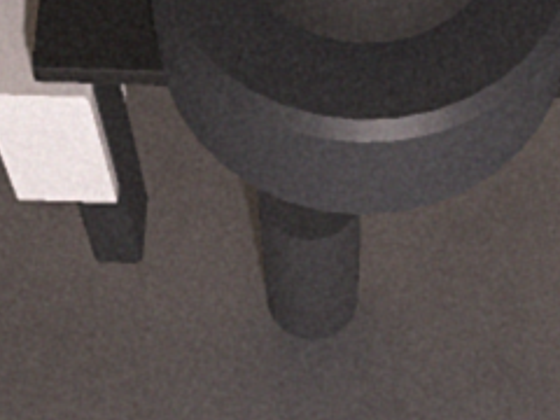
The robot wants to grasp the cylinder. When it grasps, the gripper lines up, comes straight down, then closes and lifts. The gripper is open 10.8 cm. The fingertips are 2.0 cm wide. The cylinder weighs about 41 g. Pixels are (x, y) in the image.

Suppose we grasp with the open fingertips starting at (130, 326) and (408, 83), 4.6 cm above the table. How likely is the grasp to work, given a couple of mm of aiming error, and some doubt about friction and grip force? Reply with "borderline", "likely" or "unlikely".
borderline
